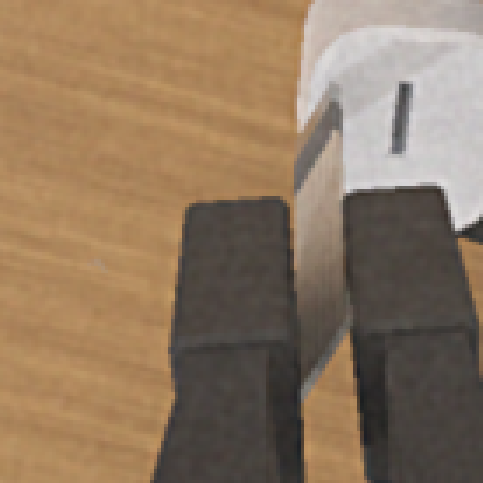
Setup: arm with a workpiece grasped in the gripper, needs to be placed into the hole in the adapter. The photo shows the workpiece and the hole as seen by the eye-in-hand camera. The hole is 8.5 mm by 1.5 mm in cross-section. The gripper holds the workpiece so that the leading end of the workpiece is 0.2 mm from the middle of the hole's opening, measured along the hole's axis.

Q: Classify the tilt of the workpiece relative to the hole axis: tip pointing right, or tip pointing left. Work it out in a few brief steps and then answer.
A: Tip at (317, 114)
30 mm back along its center line: (322, 297)
If it were straight, that would be at (335, 298)
The difference has a component of 12.6 px left
At about 12.84 px/mm, that's 12.6 / 12.84 = 1.0 mm
Its rear end leans asin(1.0 / 30) = 2° that way, so its tip points right
Answer: Right
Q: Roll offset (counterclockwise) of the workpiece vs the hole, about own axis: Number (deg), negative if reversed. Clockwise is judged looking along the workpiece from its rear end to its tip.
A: -22
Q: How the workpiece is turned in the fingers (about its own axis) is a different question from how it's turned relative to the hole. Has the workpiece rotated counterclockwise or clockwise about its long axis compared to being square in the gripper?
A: Clockwise
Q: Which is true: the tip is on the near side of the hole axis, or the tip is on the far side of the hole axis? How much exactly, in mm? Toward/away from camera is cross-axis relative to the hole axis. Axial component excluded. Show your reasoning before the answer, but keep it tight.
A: Tip at (317, 114), hole at (402, 120)
Gap along the axis ≈ 0.2 mm
Pushed straight in, it lands at (317, 113)
Its miss has a component of 21.6 px to the near side
Scale that way ≈ 8.55 px/mm
Offset = 21.6 / 8.55 = 2.5 mm
Answer: 2.5 mm to the near side
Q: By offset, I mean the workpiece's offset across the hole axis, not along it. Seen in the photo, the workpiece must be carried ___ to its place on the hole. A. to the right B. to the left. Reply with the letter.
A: A
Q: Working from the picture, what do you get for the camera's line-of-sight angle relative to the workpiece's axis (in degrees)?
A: 28
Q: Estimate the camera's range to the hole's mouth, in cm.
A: 11.8 cm
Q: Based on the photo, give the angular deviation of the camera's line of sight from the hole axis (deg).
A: 29
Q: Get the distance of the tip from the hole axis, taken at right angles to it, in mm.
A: 8.9
